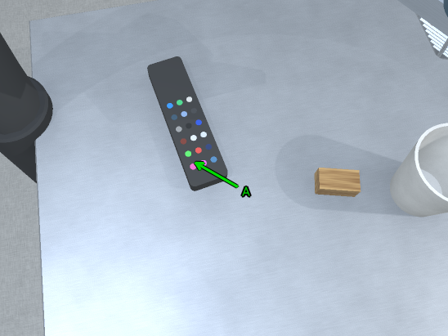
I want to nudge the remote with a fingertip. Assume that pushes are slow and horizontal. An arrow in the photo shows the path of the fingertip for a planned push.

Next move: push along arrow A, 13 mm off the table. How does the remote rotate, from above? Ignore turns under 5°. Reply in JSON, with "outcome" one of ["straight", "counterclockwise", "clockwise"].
{"outcome": "clockwise"}
